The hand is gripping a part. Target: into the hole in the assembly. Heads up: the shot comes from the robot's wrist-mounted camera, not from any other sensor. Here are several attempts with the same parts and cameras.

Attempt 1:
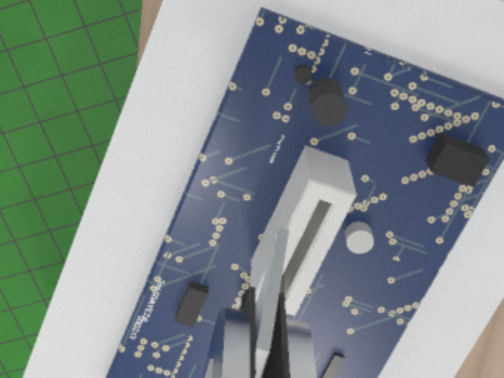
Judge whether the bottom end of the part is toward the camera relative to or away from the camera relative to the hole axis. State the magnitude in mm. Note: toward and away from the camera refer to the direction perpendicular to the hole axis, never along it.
1 mm away

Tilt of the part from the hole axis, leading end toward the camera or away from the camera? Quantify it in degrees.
3° away

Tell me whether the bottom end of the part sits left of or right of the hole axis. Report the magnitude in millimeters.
7 mm left

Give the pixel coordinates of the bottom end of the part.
(269, 278)

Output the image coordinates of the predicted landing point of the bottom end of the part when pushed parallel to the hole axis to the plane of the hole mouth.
(268, 256)

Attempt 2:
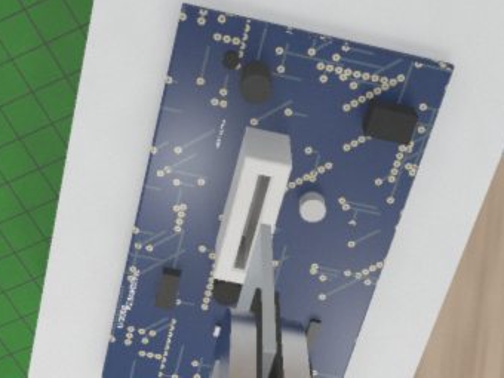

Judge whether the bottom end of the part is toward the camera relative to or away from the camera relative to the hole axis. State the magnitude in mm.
0 mm

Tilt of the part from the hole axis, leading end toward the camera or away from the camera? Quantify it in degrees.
0°

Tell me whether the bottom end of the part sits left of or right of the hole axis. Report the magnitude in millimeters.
0 mm

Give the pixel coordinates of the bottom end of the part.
(251, 274)

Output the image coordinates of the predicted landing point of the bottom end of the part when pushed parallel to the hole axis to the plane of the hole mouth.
(251, 224)

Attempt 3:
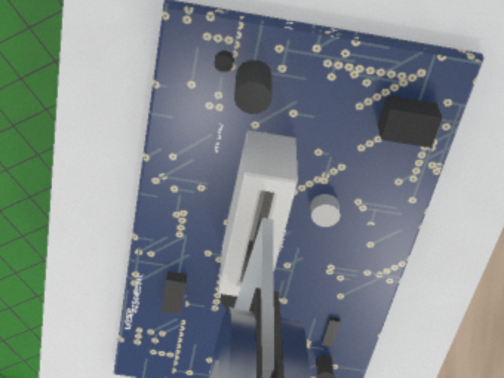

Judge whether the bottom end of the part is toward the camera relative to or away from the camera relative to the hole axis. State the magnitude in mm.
3 mm away

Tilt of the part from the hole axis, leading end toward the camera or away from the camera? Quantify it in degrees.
0°

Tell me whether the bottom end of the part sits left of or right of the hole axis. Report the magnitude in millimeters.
0 mm

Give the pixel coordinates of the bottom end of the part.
(253, 263)

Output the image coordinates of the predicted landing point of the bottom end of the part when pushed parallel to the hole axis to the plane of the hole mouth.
(253, 253)

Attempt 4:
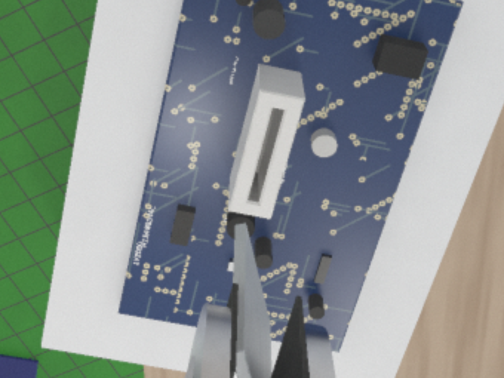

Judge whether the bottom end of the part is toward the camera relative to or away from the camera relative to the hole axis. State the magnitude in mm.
11 mm away

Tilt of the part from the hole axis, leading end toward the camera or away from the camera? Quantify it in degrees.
2° away

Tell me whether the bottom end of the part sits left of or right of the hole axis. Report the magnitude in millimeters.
3 mm left

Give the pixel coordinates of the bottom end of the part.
(253, 274)

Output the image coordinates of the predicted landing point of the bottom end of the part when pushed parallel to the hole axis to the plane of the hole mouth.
(252, 200)

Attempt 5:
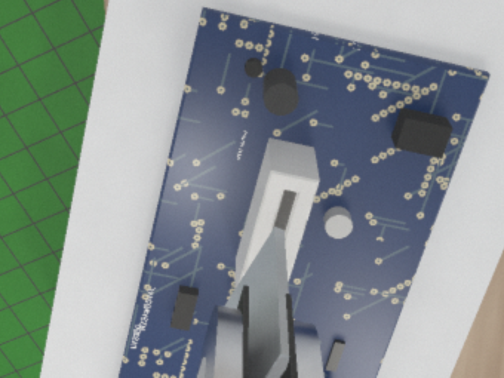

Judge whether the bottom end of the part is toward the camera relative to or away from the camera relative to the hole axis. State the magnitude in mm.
2 mm away

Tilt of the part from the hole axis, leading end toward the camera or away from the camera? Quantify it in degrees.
0°

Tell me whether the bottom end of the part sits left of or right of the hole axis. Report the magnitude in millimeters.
5 mm left

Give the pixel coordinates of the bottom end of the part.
(250, 273)

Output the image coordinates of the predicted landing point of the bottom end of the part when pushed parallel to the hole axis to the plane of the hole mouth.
(250, 250)

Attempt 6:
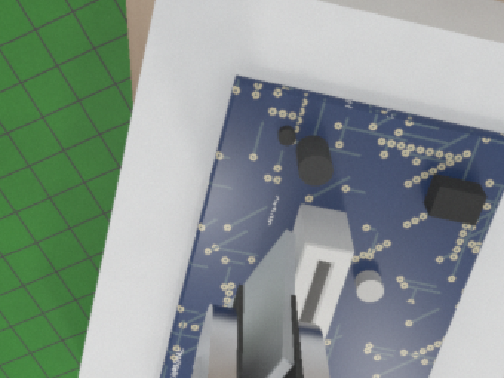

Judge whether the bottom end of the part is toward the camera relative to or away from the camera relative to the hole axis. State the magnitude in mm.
12 mm toward

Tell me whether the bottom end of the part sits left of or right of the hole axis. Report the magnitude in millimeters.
10 mm left

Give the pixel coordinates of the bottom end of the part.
(257, 274)

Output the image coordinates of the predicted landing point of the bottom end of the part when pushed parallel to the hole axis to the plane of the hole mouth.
(257, 266)

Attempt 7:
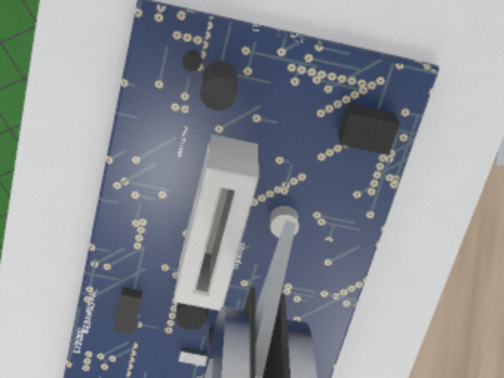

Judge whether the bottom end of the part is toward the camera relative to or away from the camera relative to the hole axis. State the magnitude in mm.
3 mm away

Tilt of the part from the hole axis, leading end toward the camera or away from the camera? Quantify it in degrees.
10° toward

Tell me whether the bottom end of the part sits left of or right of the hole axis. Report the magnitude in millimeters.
12 mm right

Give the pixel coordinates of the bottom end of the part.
(276, 263)

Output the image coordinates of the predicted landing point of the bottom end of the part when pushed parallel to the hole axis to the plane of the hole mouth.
(276, 254)
